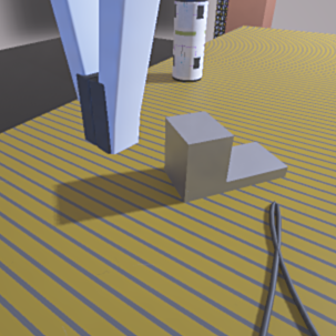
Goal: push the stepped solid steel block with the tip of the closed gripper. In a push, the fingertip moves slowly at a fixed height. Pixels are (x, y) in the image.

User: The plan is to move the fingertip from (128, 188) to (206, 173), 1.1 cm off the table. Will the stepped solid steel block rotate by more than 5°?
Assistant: Yes.
